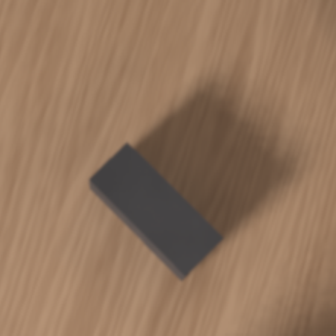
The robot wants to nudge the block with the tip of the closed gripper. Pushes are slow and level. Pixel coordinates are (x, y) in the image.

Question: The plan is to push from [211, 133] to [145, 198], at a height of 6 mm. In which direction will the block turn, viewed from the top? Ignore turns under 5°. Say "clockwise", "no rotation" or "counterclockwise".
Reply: counterclockwise
